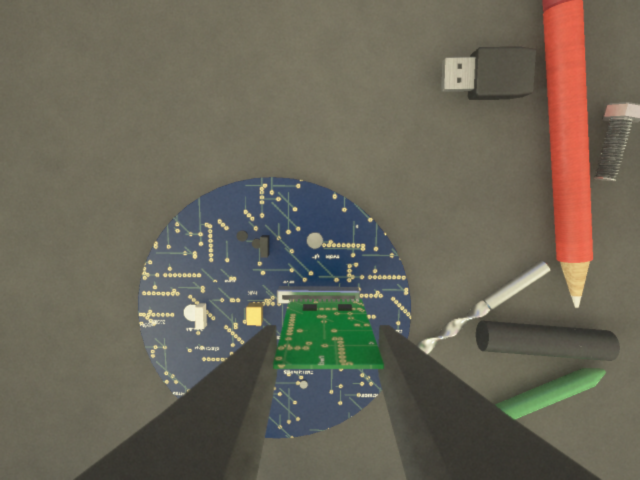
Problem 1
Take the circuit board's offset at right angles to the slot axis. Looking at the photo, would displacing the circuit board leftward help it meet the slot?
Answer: Yes
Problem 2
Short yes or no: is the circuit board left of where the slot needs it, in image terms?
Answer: No
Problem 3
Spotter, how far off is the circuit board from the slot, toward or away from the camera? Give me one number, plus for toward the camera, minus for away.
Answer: -1.2 mm
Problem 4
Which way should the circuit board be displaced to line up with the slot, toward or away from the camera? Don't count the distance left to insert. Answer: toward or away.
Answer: toward
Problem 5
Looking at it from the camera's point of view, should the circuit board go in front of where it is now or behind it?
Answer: front
